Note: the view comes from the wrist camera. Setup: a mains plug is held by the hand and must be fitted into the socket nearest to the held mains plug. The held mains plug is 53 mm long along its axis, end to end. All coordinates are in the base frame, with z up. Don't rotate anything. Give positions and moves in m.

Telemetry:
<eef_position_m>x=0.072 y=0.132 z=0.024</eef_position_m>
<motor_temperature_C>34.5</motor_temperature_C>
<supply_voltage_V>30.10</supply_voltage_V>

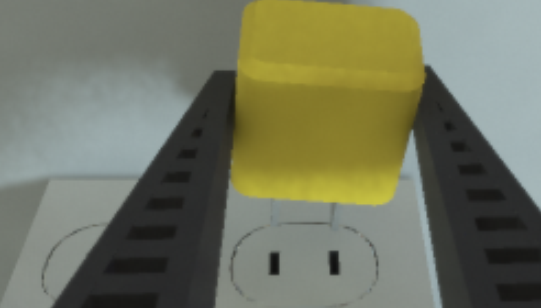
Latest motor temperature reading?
34.5 C
